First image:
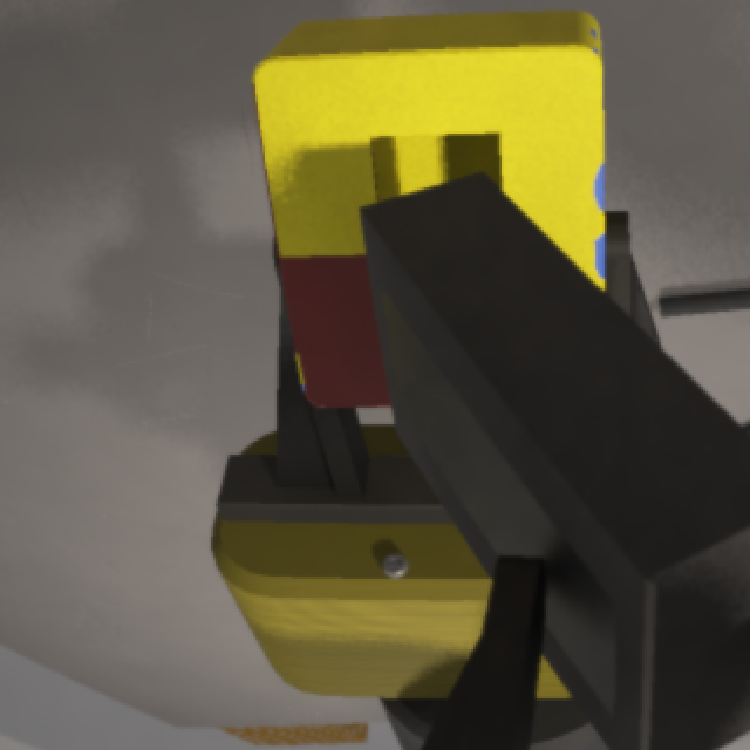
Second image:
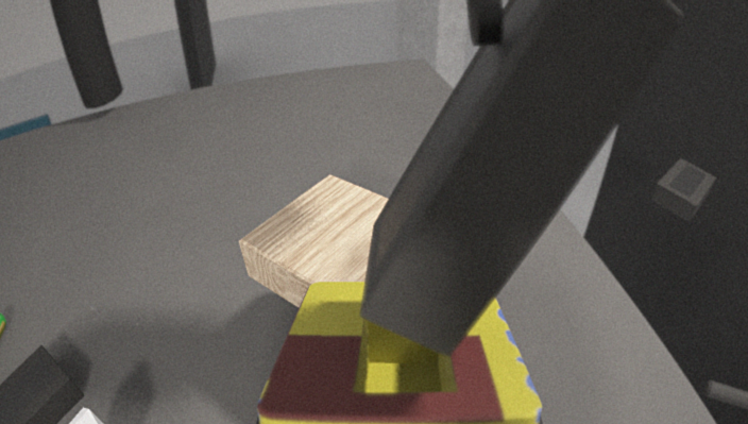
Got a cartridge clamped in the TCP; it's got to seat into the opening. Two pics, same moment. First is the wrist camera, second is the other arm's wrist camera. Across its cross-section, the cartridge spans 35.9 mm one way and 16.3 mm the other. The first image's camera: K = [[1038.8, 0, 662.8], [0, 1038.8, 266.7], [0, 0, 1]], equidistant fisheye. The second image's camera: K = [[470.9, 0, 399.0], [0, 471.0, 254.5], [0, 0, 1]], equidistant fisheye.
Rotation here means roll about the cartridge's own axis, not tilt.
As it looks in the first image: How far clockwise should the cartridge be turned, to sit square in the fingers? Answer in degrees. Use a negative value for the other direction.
-1
